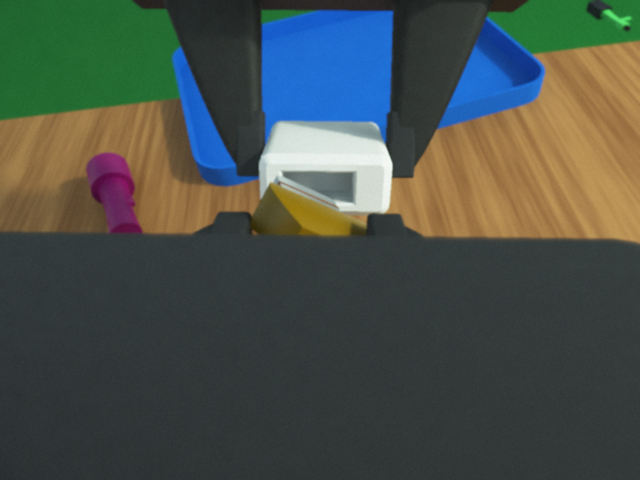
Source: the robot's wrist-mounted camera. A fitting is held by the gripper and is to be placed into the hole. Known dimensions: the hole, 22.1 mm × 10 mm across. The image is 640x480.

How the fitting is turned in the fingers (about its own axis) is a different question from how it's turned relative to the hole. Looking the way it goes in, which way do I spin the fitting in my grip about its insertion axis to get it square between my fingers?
Counterclockwise

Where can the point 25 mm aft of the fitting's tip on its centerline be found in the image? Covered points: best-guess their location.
(317, 232)

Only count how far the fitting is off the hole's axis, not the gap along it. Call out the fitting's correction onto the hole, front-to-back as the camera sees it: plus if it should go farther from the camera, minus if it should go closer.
-0.7 mm

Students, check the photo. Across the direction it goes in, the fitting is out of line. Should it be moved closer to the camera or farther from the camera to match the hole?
Closer

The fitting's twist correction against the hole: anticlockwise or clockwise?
The twist correction is anticlockwise.

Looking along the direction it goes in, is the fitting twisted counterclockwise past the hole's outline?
No.

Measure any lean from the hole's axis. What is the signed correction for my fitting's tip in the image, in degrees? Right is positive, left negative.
14°

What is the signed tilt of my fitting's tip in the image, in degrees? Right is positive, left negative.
-14°

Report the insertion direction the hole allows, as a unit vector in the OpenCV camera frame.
[0.01, -0.45, 0.89]

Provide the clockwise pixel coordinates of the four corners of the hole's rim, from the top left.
(281, 172), (354, 173), (353, 203), (282, 203)

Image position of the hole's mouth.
(317, 188)

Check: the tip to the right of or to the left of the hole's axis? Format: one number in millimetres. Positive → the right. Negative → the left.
-5.7

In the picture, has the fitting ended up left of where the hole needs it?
Yes

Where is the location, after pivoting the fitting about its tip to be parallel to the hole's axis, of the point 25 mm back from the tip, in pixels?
(293, 231)

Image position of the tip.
(298, 195)

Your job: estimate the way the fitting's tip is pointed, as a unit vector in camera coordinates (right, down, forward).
[-0.22, -0.46, 0.86]

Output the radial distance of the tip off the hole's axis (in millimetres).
5.7 mm
